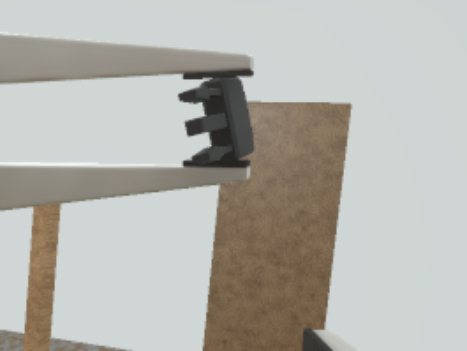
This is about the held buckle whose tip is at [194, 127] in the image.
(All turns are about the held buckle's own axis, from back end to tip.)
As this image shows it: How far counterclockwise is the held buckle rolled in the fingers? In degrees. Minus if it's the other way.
13
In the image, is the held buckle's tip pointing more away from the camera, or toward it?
toward
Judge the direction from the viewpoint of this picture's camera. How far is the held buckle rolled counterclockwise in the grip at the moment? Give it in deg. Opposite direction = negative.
13
